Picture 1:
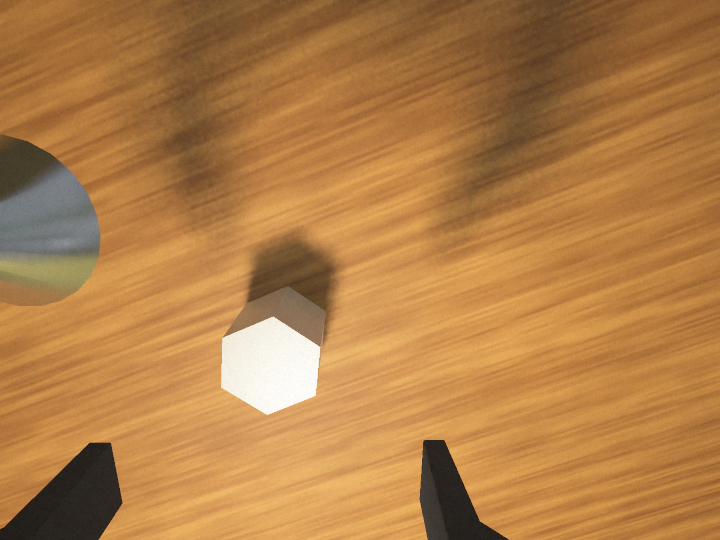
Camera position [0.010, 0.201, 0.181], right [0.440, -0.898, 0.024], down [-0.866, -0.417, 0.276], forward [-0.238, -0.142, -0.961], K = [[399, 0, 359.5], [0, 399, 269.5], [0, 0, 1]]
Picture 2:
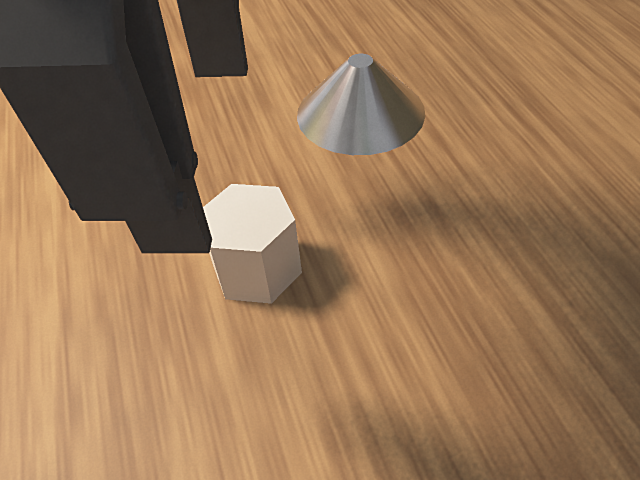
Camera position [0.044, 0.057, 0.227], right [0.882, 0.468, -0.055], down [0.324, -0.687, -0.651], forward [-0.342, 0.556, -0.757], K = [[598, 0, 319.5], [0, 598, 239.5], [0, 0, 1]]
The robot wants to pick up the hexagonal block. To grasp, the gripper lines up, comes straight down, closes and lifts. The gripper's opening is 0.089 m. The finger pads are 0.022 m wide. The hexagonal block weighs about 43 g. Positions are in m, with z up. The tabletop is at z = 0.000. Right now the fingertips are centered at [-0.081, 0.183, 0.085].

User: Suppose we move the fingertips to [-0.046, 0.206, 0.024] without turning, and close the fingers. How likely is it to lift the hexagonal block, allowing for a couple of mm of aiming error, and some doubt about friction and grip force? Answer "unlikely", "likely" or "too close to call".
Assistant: unlikely
